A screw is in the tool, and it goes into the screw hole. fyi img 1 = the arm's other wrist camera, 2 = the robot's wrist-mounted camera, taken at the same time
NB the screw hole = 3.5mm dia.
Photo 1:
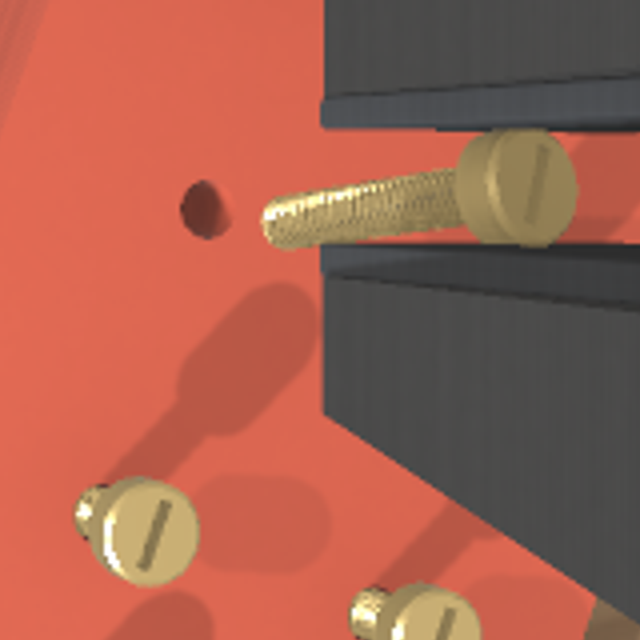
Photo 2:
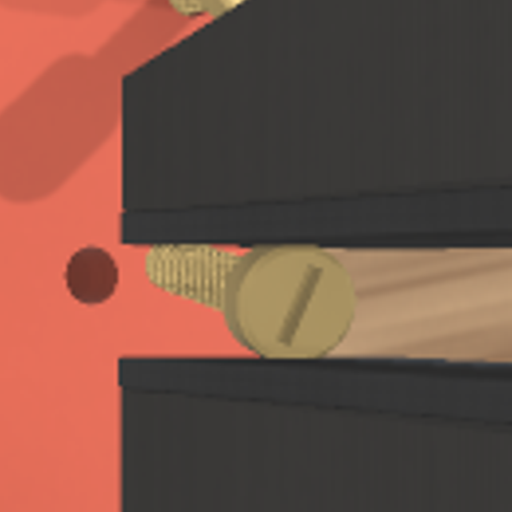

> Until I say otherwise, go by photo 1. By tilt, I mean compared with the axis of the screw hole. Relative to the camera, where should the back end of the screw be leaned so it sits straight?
Toward the camera
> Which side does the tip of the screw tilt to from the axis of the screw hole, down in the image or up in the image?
Down
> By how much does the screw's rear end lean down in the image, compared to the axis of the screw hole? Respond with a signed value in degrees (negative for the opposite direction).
-7
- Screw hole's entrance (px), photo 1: (207, 209)
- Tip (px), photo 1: (281, 223)
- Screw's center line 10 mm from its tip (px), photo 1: (413, 203)
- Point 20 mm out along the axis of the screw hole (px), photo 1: (393, 216)
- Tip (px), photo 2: (170, 264)
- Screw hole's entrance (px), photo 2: (91, 275)
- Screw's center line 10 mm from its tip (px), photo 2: (236, 285)
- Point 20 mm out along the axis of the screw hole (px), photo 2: (287, 273)
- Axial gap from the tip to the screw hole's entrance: 8.8 mm
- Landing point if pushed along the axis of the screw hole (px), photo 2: (92, 265)
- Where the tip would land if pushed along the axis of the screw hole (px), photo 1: (207, 219)
